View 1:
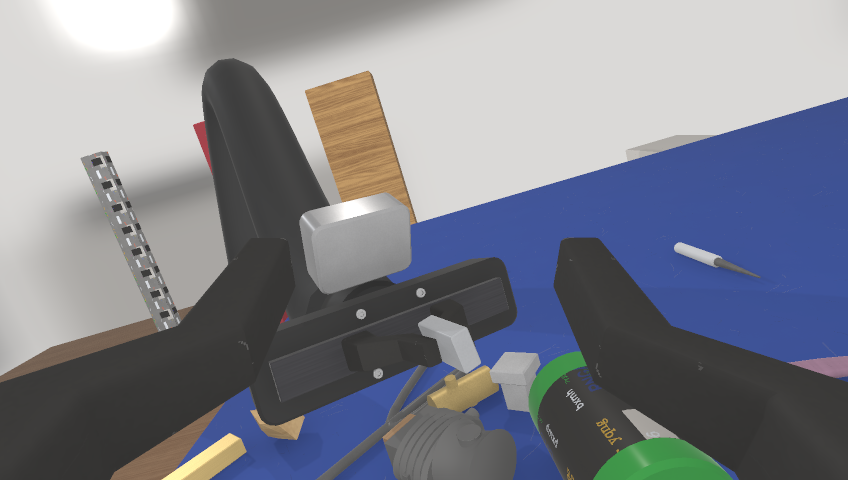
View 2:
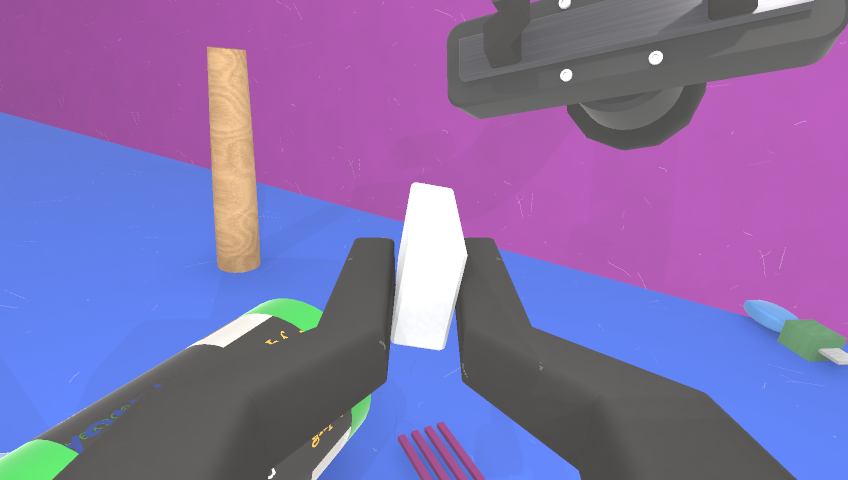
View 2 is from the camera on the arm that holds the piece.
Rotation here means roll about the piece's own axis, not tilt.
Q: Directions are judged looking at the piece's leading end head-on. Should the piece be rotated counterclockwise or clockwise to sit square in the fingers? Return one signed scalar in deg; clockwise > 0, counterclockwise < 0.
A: +10.5
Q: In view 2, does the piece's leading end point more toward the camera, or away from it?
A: Away
